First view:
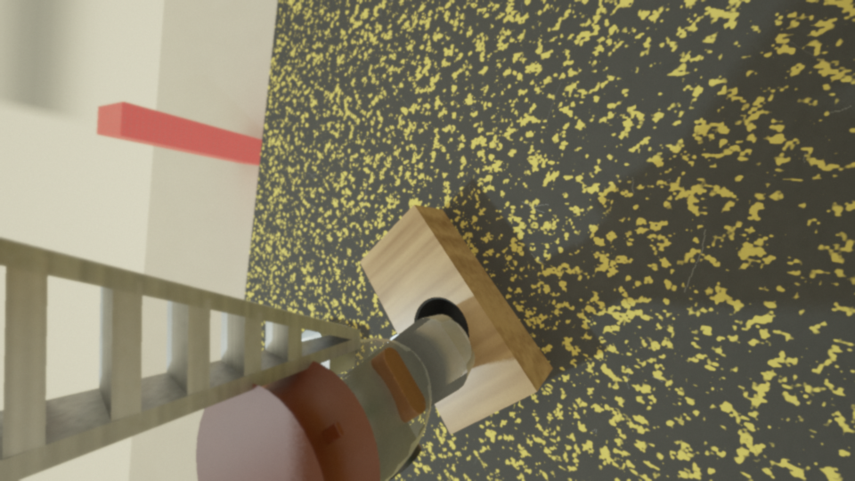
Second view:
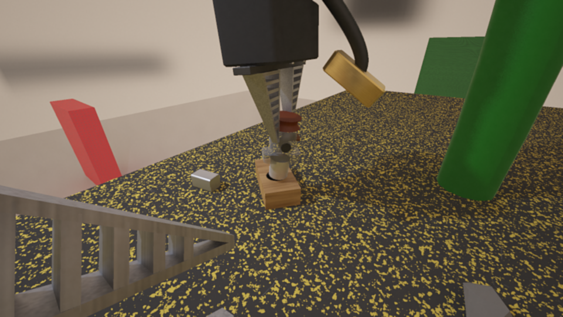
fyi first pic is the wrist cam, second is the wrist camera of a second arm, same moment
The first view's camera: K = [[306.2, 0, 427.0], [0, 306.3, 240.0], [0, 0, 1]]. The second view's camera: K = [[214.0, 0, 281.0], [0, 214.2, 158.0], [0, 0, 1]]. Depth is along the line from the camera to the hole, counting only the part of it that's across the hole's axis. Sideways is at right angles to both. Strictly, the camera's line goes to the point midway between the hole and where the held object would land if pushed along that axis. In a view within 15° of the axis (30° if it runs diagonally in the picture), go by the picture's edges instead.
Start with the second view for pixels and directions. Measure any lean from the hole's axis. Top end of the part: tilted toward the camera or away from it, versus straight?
Toward
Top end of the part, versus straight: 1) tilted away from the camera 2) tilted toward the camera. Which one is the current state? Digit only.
2
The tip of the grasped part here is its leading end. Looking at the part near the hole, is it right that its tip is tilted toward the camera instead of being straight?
No
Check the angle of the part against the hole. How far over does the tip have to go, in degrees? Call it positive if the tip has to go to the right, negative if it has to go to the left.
+7°
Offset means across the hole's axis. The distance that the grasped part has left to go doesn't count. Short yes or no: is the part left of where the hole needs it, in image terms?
No
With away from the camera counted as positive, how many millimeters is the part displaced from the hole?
-6.5 mm
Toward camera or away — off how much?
6.5 mm toward the camera.
